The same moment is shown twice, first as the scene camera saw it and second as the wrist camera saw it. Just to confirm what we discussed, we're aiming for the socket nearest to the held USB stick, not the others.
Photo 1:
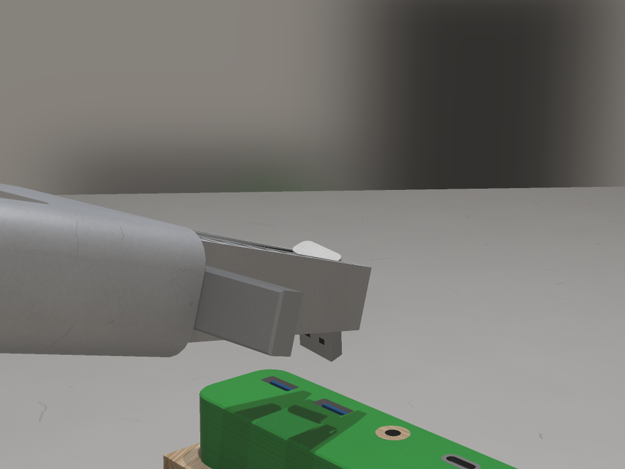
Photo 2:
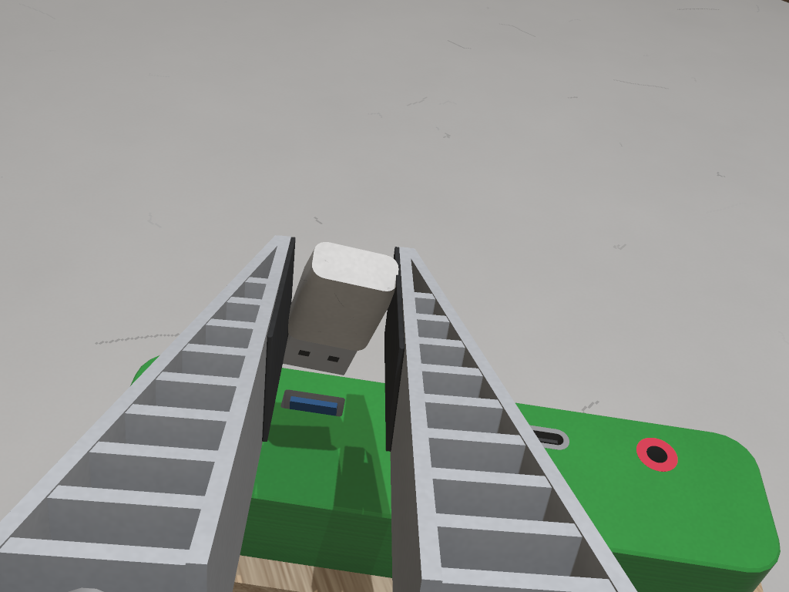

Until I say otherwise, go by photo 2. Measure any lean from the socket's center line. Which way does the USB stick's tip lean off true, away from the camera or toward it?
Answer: Away

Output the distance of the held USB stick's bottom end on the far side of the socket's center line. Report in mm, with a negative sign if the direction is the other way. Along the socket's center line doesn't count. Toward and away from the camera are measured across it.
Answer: -5.0

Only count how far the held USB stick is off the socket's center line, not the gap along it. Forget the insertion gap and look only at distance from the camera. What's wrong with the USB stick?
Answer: Too close to the camera.

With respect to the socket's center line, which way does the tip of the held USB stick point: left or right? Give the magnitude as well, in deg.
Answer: Left, 10°

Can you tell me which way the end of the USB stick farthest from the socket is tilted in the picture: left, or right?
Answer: Right

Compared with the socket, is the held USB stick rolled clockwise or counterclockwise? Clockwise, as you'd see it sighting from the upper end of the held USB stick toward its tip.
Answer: Counterclockwise
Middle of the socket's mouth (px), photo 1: [332, 406]
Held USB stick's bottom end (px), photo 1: [320, 349]
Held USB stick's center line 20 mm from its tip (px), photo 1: [318, 290]
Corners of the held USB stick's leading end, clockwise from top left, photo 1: [299, 345], [310, 337], [342, 354], [331, 362]
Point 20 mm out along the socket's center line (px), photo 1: [333, 339]
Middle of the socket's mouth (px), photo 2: [313, 402]
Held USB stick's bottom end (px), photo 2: [313, 359]
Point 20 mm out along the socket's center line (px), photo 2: [318, 333]
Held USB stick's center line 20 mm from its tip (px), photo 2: [338, 305]
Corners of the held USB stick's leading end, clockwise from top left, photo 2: [283, 342], [346, 354], [344, 376], [279, 363]
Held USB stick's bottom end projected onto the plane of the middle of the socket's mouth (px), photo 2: [309, 422]
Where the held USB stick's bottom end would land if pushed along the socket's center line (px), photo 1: [320, 411]

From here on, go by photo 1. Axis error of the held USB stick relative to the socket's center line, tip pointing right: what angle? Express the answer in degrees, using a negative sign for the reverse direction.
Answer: 2

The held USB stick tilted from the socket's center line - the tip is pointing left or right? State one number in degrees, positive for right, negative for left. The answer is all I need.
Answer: 2

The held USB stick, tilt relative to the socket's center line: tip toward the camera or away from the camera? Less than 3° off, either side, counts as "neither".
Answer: Away

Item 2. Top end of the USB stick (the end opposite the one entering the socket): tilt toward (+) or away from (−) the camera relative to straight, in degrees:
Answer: 18°
